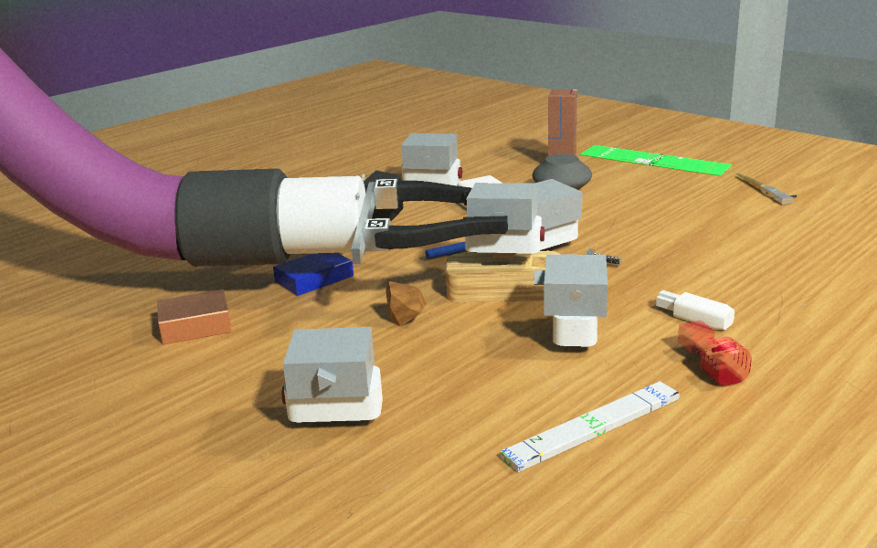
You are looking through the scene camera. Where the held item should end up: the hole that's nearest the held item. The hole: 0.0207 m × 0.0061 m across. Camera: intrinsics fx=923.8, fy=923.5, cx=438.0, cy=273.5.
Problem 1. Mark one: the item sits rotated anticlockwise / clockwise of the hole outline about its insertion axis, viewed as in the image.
clockwise
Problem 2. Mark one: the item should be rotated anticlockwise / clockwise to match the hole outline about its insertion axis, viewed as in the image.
anticlockwise
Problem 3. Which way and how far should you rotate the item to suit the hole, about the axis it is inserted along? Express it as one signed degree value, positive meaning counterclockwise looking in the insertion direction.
+8.5°
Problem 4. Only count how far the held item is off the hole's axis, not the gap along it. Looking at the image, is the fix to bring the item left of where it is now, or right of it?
The fix is to bring it left.
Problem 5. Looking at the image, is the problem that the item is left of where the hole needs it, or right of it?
It's right of it.
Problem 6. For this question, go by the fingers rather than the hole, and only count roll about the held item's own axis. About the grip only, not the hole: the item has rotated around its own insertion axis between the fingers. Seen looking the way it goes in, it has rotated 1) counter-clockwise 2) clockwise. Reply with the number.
2
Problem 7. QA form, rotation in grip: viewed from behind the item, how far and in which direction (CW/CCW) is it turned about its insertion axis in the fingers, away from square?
8.5° CW
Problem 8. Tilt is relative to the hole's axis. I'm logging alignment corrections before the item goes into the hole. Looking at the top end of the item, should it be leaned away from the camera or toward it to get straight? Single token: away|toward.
toward
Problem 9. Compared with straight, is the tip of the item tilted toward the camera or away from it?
The tip is tilted 3.9° toward the camera.
